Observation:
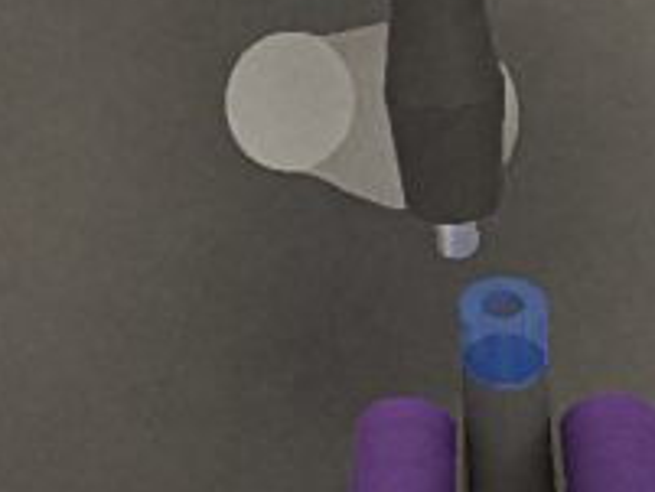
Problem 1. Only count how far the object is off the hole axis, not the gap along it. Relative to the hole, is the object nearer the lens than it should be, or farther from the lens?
Farther
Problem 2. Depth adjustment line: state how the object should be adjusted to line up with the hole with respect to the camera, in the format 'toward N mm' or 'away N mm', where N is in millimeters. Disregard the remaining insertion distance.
toward 5.6 mm
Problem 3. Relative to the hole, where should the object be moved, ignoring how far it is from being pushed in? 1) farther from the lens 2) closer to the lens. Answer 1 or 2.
2
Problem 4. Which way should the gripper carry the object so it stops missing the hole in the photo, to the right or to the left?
It should carry it to the right.
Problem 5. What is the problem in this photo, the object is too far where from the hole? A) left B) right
A
